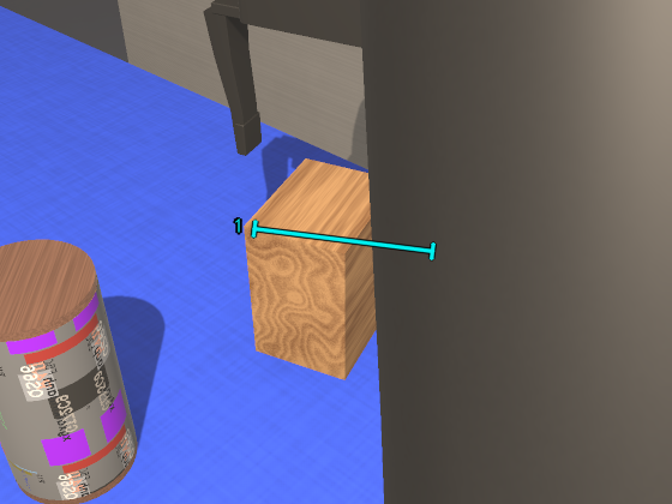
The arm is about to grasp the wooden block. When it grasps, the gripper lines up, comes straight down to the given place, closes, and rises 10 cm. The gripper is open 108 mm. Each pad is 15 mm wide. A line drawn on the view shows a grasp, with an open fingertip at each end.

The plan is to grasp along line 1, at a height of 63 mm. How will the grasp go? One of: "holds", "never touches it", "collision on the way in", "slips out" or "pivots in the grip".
holds
